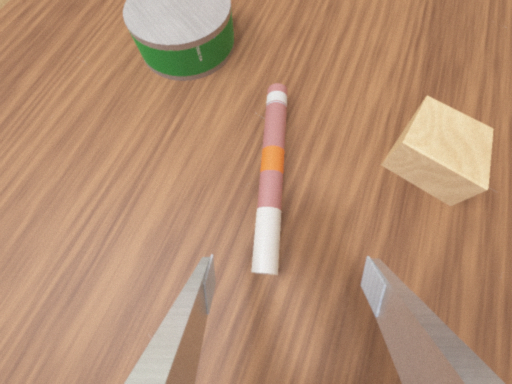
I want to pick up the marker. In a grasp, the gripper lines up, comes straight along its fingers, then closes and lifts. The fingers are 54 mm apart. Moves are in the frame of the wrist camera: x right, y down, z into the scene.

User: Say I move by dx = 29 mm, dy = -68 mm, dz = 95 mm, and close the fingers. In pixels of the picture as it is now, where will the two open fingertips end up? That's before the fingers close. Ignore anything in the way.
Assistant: (274, 137) and (348, 137)

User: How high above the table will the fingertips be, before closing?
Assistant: 10 mm

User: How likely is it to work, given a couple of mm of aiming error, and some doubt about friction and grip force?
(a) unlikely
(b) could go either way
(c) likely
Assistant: a
